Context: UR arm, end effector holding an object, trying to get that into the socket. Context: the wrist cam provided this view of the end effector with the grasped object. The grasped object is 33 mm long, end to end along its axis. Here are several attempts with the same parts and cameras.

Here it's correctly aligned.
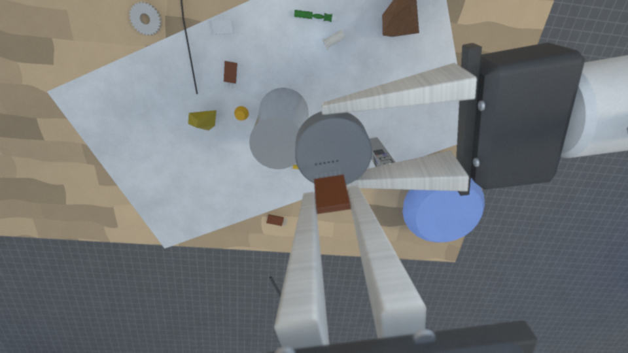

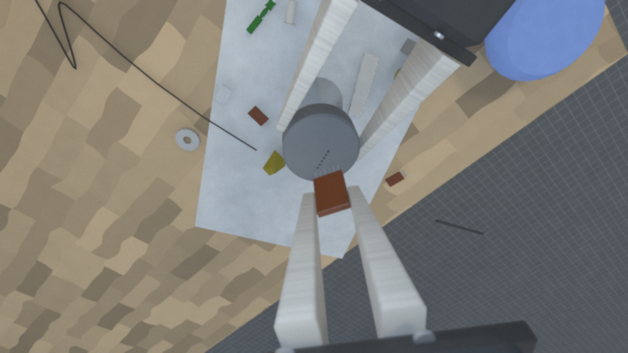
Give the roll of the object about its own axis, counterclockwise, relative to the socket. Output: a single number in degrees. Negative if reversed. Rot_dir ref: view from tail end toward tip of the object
-40

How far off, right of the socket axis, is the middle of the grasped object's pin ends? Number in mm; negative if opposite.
1.0
